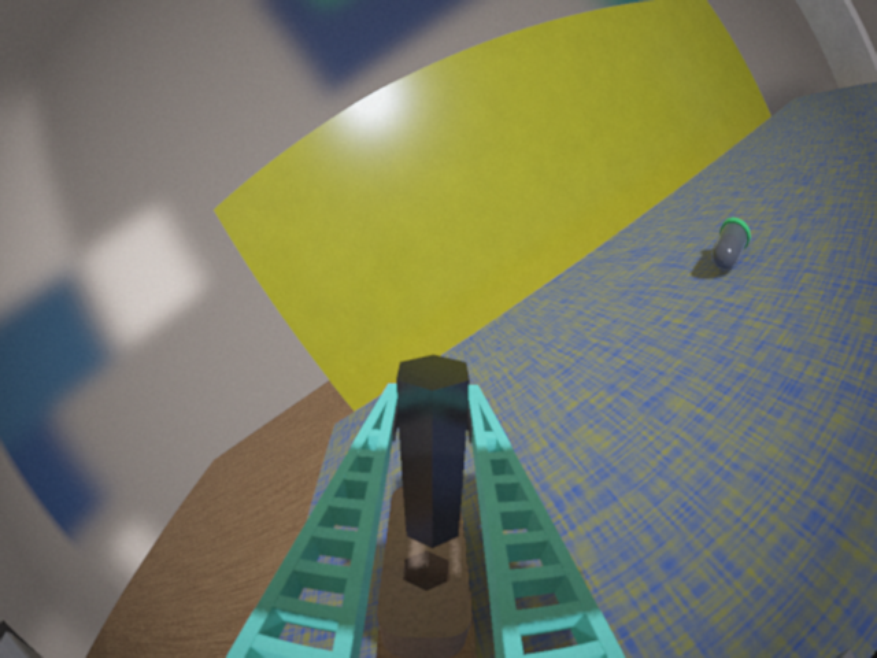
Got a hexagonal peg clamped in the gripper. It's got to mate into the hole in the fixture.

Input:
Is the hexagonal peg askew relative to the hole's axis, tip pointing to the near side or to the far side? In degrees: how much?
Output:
Far side, 2.8°
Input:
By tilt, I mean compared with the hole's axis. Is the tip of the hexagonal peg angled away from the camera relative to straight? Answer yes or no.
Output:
yes
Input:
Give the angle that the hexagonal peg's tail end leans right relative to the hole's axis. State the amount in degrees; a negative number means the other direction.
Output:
-1.4
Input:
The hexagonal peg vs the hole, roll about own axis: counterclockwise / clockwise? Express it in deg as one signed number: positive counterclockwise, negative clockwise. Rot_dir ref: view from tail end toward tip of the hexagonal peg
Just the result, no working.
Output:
-1.0
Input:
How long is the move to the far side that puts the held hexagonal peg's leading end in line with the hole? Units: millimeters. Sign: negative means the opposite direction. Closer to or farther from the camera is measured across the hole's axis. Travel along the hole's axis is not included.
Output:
-0.2
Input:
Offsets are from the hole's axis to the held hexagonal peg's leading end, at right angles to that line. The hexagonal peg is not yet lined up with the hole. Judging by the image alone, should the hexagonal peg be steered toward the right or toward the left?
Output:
Toward the left
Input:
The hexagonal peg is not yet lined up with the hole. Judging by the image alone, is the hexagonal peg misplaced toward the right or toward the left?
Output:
Toward the right
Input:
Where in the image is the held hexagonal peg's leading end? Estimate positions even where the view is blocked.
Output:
(432, 525)
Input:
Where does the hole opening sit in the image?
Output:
(426, 570)
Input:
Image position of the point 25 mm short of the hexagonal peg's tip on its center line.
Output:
(432, 483)
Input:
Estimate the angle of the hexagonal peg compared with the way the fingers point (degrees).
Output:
91.2°
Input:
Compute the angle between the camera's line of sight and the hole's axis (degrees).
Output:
33.0°
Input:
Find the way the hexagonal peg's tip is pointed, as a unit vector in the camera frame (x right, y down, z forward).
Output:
[0.00, 0.95, 0.32]
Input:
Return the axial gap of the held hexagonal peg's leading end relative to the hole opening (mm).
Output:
33.7 mm
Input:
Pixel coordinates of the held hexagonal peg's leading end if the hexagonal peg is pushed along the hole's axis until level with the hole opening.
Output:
(430, 569)
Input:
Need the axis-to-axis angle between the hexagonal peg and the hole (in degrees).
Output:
3.1°
